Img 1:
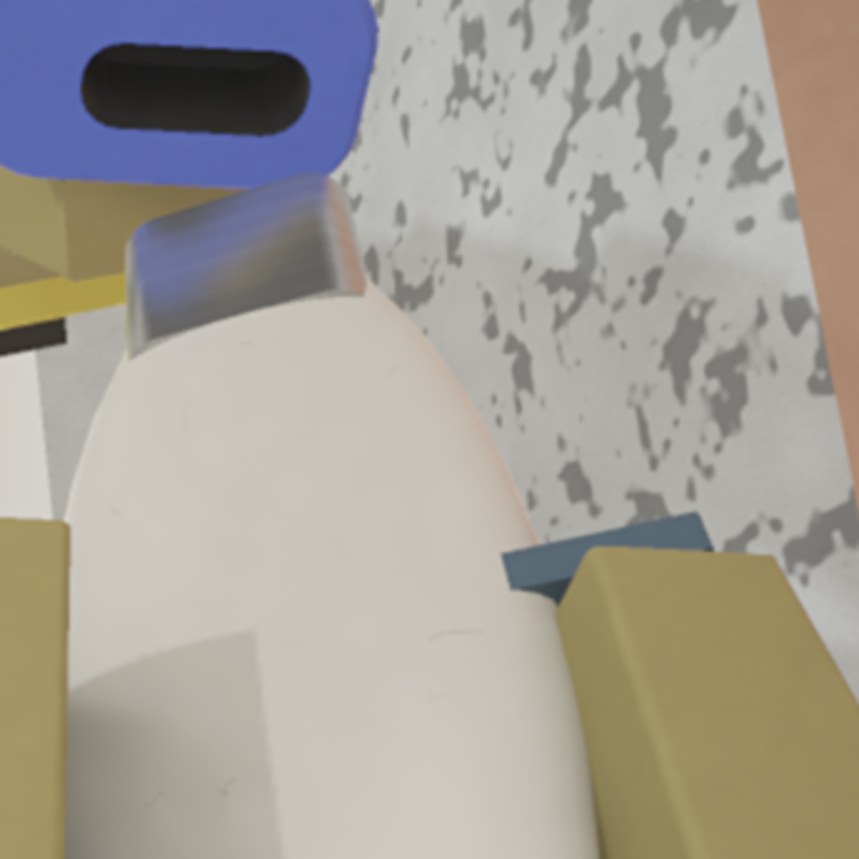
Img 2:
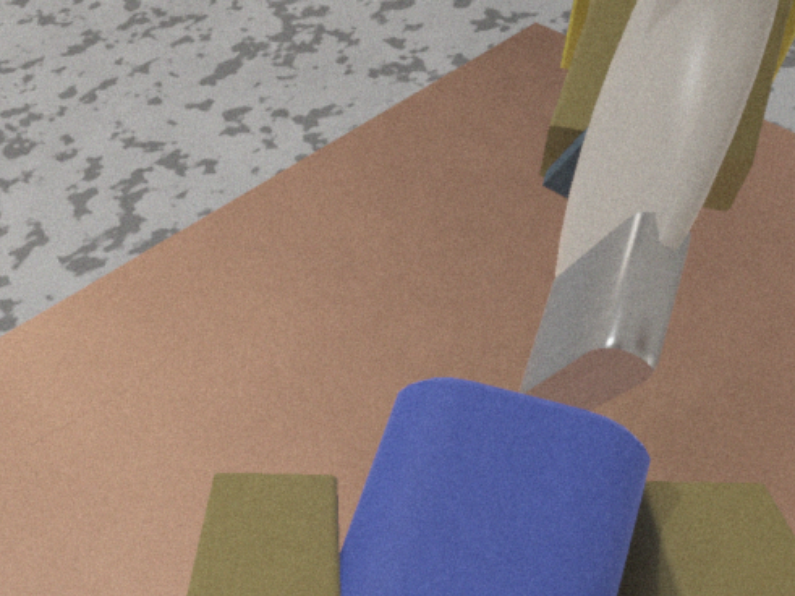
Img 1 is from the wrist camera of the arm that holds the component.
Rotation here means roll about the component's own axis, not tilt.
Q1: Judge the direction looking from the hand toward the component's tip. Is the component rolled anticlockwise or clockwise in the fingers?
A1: anticlockwise
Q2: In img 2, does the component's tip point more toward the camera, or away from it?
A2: toward
